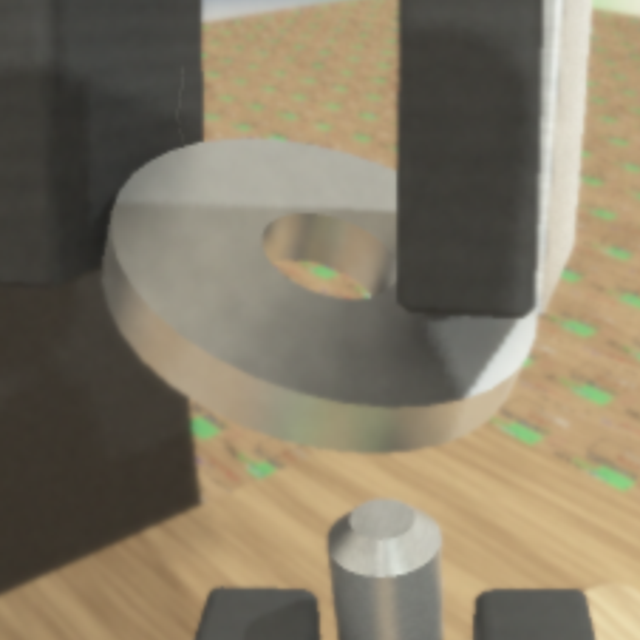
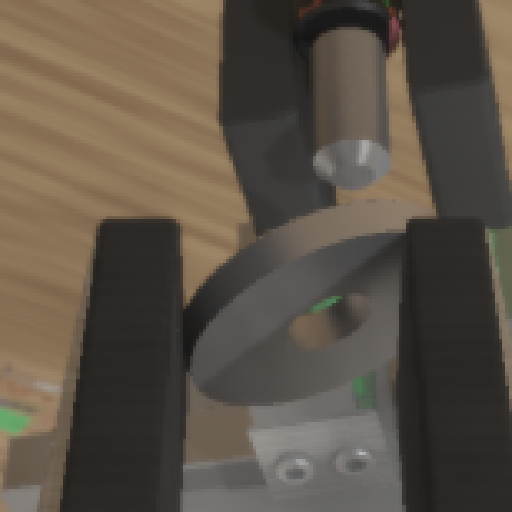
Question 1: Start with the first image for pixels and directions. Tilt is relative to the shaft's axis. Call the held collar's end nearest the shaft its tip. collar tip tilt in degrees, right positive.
-19

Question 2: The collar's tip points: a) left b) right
a

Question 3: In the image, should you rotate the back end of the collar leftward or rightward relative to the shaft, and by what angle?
Leftward, 19°

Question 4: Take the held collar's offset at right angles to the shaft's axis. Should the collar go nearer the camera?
Yes

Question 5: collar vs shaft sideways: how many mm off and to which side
3.5 mm, left

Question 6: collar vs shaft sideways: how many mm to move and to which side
3.5 mm, right

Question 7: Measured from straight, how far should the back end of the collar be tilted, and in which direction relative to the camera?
9°, away from the camera

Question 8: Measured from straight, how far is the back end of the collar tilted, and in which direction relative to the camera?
9°, toward the camera

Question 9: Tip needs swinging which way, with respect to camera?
Toward the camera.
